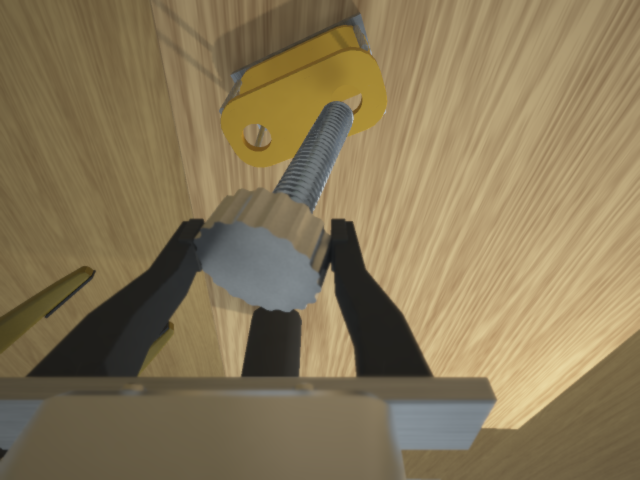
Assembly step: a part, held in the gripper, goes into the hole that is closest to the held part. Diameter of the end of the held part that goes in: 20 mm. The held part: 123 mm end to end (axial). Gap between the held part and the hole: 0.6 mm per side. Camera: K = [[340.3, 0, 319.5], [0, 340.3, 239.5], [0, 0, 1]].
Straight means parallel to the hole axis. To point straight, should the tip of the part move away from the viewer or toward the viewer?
away

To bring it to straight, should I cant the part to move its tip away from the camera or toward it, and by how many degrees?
Tip away from the camera, 2°

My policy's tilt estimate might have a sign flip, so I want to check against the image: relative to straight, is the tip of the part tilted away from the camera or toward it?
The tip is tilted toward the camera.

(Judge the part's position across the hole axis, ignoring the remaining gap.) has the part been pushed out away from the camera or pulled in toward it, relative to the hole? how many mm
pulled in toward the camera, 4 mm

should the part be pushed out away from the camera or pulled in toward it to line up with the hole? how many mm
pushed out away from the camera, 4 mm

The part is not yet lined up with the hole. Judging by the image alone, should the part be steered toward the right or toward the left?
Toward the right

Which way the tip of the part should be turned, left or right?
It should be turned to the left.

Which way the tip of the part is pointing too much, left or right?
It points too much to the right.
